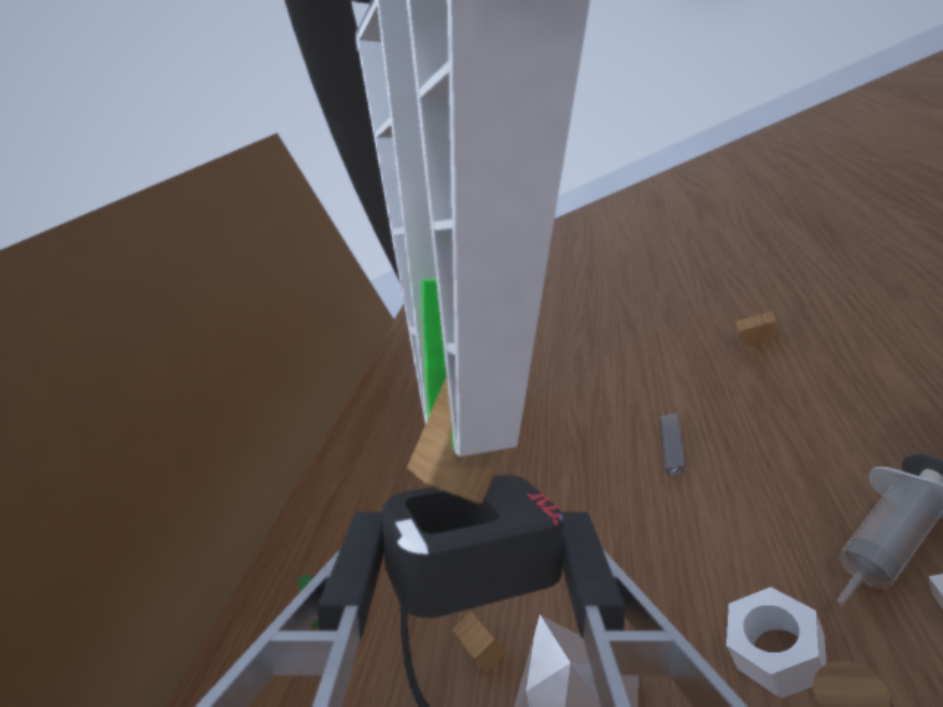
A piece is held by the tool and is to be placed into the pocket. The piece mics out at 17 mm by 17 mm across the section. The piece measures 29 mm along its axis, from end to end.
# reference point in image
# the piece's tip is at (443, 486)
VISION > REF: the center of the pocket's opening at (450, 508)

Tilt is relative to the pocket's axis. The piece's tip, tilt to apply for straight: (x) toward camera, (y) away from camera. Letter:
y
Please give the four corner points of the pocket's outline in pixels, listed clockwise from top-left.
(402, 498), (473, 485), (503, 519), (424, 536)
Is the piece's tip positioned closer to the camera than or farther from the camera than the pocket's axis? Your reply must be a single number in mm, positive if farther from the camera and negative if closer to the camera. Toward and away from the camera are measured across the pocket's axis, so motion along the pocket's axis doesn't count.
+2.6
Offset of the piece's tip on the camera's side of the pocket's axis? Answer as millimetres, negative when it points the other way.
-2.6
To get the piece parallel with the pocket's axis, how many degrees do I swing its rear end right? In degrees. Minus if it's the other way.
-25
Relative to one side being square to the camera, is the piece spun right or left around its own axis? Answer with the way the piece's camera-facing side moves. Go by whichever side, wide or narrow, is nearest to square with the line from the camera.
right
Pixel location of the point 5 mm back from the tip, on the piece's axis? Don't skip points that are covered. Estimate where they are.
(450, 468)
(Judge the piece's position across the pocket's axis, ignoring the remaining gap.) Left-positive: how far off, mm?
1.9 mm
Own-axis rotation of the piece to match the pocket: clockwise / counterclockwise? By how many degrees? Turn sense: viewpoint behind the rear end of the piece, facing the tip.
0 degrees
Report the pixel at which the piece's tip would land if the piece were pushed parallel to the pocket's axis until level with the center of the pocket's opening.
(443, 504)
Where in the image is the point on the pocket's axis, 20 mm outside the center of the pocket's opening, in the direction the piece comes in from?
(449, 434)
